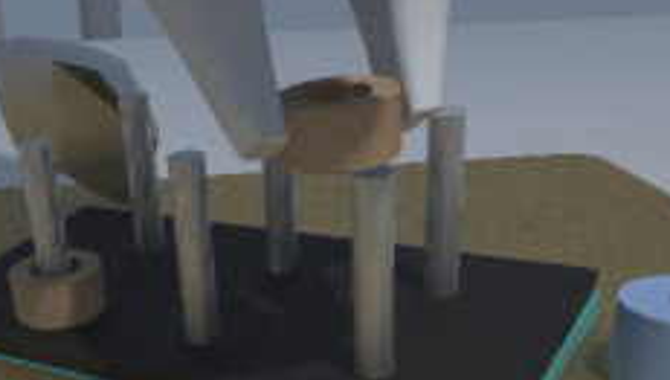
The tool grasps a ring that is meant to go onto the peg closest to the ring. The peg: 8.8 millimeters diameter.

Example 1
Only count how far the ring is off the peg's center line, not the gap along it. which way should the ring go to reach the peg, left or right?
right
